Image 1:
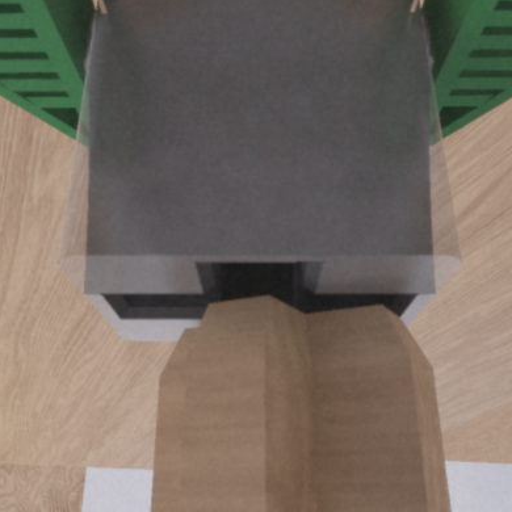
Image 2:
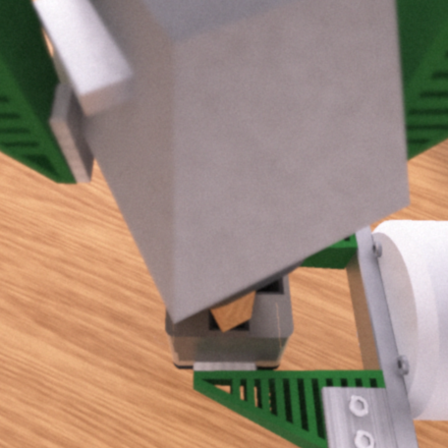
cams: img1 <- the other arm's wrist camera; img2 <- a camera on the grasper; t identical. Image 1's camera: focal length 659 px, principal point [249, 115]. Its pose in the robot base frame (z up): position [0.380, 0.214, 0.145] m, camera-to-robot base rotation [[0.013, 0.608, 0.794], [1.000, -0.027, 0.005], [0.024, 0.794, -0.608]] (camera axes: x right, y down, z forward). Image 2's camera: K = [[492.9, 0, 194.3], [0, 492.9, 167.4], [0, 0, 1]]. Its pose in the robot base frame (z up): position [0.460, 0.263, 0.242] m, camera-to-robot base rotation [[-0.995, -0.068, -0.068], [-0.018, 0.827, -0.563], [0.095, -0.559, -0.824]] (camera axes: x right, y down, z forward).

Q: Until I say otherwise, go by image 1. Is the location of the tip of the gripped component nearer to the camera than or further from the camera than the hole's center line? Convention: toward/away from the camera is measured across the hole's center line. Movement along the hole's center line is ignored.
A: Further
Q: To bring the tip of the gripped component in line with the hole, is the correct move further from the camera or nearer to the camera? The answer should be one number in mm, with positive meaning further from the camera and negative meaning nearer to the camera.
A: -4.3
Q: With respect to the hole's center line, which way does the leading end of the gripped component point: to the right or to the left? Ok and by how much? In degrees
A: 0.0°
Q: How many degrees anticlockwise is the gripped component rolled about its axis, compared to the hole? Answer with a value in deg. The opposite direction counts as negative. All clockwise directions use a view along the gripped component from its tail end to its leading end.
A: 27.4
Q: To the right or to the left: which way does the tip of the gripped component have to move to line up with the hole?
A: Left
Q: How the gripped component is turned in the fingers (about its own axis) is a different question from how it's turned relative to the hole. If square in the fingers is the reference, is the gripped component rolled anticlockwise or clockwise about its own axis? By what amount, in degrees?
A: 27.4° anticlockwise
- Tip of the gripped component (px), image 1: [289, 323]
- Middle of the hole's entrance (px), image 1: [259, 307]
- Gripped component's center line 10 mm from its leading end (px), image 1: [292, 434]
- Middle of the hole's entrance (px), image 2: [227, 276]
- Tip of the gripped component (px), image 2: [211, 286]
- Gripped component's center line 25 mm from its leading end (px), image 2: [210, 240]
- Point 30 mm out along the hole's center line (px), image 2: [230, 217]
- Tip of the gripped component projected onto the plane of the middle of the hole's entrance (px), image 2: [211, 287]
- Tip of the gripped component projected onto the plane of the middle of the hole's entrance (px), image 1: [289, 318]
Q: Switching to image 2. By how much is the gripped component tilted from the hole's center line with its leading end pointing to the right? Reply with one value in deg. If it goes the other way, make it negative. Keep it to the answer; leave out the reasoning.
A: 0.0
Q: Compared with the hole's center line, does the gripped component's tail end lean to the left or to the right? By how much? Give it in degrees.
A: 0.0°
